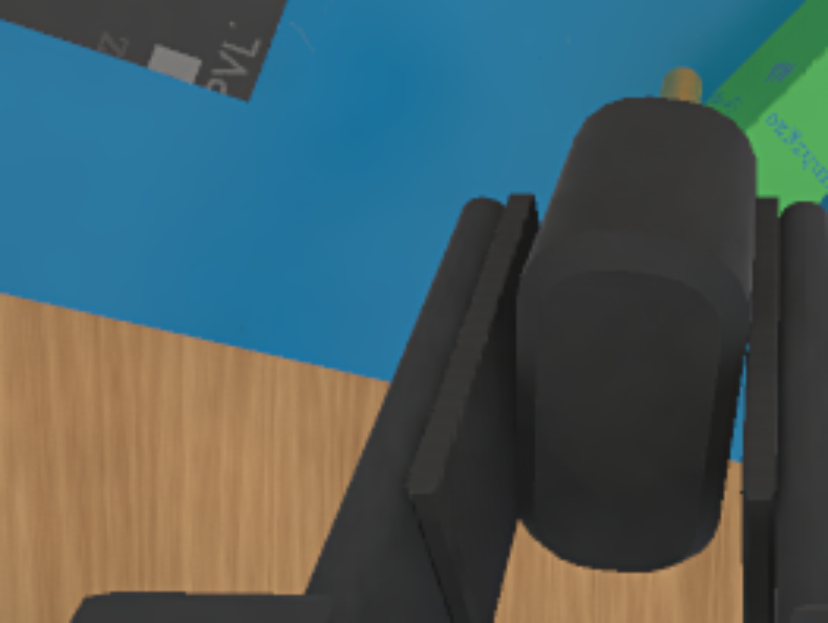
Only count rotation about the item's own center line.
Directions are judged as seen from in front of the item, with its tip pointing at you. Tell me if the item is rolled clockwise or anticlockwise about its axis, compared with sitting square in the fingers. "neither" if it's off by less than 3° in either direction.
anticlockwise
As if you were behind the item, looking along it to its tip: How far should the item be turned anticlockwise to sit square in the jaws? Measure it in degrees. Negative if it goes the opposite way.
7
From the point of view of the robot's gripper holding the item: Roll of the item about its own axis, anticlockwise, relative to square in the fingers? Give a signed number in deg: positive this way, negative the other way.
-7
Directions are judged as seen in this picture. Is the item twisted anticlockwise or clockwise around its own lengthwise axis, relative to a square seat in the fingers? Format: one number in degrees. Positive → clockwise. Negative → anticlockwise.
7
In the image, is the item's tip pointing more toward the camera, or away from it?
away
